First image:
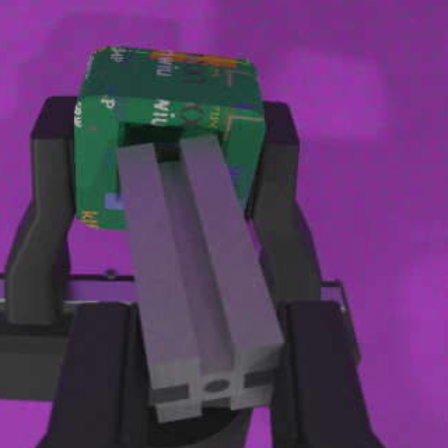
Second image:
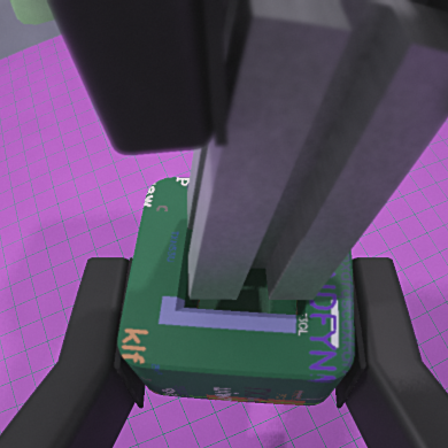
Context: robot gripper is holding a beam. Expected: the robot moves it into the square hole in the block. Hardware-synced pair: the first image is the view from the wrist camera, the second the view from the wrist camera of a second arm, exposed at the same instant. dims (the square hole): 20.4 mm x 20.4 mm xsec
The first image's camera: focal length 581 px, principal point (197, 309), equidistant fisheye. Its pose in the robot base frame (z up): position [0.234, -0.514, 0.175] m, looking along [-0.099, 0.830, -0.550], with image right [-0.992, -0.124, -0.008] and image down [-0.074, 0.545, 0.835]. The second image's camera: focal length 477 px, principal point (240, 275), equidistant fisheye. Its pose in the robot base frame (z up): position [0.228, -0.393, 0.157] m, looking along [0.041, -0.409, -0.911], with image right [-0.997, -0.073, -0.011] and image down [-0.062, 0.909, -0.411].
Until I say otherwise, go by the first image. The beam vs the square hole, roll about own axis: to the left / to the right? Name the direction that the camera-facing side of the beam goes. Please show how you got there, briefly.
Across its leading end, its midline runs from (121, 185) to (215, 171)
Matched to the square hole, that would run from (120, 180) to (215, 176)
So it's rolled about 8° to the left
So: Left
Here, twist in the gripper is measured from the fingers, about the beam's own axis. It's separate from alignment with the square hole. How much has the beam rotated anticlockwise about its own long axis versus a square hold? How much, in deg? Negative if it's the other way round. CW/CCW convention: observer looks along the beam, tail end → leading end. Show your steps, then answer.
Across its leading end, its midline runs from (121, 185) to (215, 171)
Square in the fingers, that would run from (121, 185) to (215, 171)
So it's rolled about 0°
So: 0
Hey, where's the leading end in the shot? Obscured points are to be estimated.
(168, 178)
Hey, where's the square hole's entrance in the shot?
(169, 168)
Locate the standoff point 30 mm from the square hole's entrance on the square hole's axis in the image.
(164, 277)
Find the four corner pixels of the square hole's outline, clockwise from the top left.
(124, 125), (224, 135), (210, 206), (120, 198)
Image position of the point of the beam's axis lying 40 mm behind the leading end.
(205, 338)
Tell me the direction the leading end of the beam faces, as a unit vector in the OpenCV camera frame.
[-0.18, -0.80, 0.57]
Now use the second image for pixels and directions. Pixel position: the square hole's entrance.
(248, 254)
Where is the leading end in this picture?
(247, 244)
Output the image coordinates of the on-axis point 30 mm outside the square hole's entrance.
(250, 133)
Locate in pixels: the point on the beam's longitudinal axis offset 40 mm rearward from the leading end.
(323, 49)
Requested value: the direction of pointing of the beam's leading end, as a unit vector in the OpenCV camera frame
[-0.18, 0.44, 0.88]
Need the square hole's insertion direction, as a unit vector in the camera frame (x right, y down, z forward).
[0.01, 0.45, 0.89]
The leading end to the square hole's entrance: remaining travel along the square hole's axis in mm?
3.4 mm
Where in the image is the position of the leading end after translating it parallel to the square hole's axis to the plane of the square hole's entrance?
(247, 254)
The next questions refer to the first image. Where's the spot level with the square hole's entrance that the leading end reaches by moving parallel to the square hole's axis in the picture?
(169, 167)
